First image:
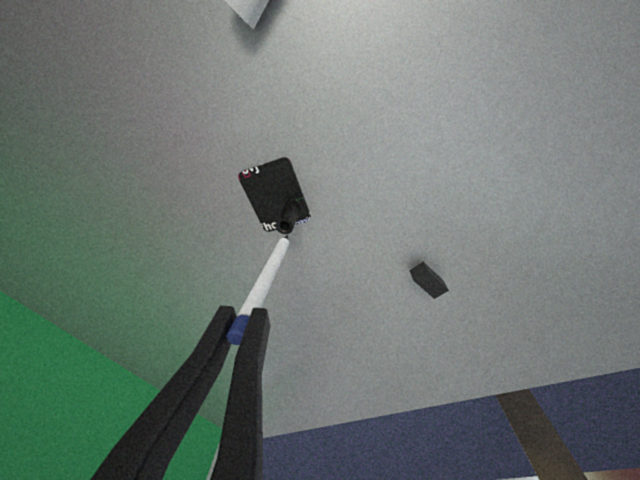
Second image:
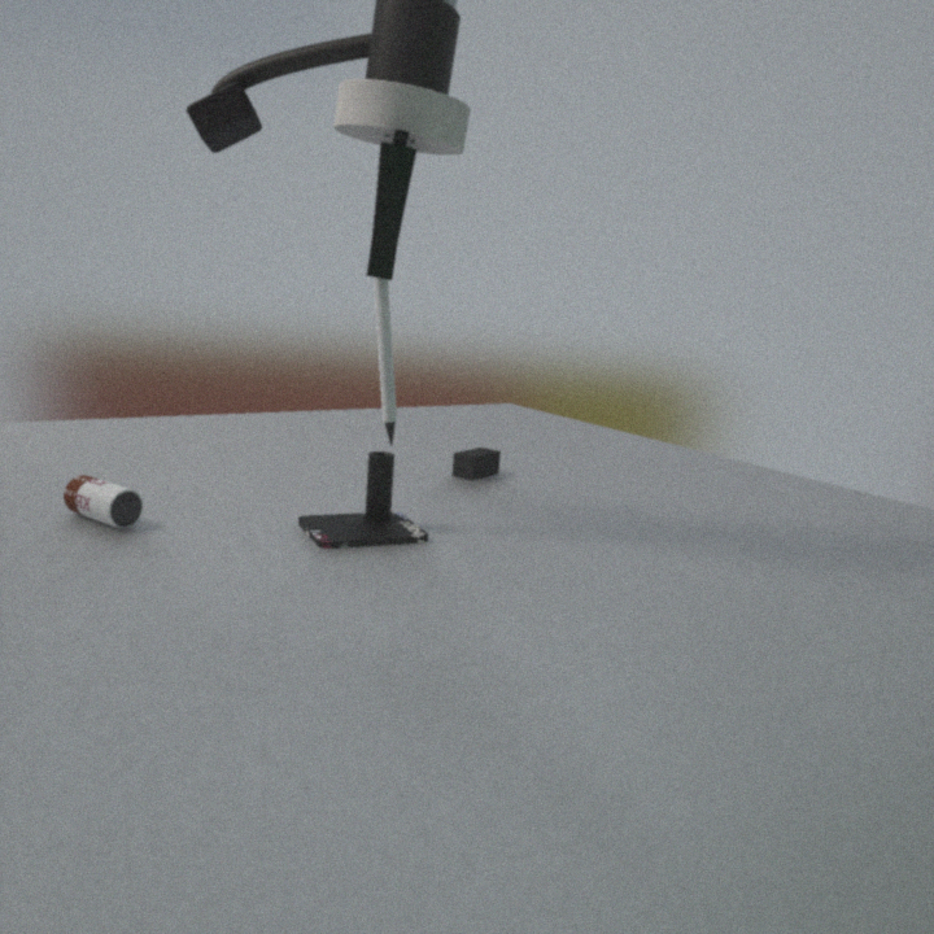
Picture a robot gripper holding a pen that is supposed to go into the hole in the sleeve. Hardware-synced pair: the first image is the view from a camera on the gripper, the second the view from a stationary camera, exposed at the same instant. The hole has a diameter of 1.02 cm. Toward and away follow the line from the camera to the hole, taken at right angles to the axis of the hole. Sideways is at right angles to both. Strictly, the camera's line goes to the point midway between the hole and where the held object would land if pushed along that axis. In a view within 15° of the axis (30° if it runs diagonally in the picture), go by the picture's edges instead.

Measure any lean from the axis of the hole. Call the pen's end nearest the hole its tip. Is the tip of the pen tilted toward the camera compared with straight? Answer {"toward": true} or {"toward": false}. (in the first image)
{"toward": false}
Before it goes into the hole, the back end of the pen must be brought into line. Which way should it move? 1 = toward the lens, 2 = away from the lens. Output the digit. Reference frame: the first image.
2
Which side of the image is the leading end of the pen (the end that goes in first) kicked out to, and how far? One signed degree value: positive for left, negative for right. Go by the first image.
-3°
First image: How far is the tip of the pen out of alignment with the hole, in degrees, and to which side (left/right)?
3 degrees, right
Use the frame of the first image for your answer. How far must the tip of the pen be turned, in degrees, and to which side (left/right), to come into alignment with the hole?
3 degrees, left
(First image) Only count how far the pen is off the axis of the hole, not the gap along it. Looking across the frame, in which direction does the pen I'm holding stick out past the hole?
To the right.
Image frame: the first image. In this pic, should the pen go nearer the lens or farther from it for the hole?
Nearer
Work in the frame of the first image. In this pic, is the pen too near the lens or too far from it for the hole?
Too far
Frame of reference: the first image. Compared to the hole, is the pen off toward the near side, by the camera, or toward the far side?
Toward the far side, 5 mm.
